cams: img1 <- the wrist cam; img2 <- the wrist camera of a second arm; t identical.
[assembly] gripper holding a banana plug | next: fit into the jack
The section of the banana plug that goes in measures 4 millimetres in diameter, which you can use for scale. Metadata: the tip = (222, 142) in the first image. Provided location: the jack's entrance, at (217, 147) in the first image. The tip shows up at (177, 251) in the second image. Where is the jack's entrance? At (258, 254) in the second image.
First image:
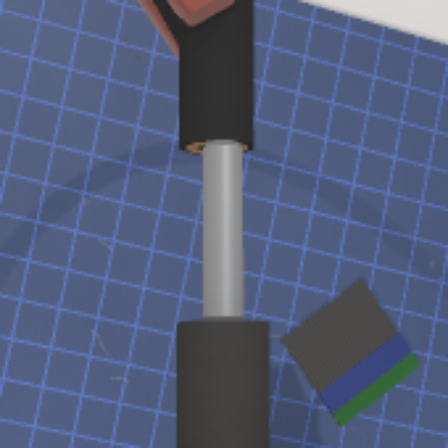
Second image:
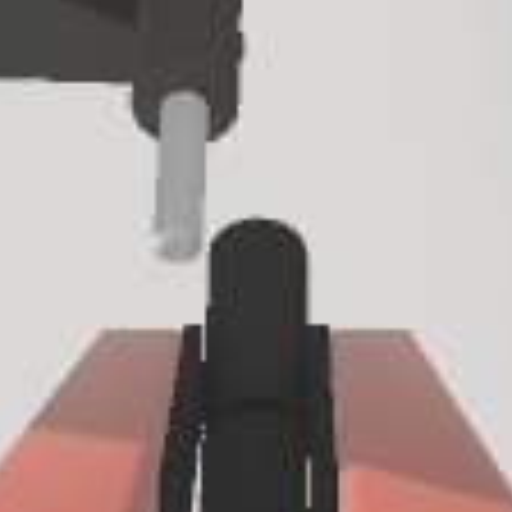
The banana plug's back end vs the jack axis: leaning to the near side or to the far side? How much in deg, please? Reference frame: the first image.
0.0°
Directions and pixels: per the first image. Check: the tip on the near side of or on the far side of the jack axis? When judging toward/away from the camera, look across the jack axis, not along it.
near side
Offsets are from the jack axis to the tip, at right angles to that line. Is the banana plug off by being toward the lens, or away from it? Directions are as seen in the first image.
Toward the lens, 6.4 mm.
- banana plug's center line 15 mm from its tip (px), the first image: (223, 293)
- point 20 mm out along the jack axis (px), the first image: (217, 339)
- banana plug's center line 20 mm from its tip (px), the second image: (185, 90)
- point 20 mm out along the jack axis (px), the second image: (260, 92)
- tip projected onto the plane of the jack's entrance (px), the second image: (176, 258)
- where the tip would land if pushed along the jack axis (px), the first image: (222, 134)
